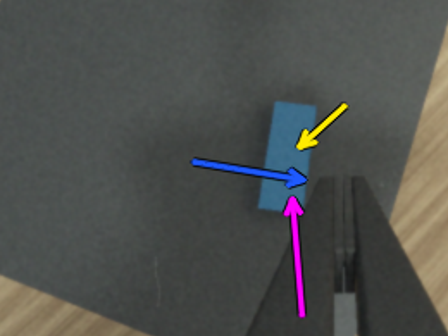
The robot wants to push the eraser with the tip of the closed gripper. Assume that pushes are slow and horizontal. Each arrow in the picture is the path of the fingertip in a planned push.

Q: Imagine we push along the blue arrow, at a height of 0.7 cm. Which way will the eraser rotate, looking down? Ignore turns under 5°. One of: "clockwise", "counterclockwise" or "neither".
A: counterclockwise
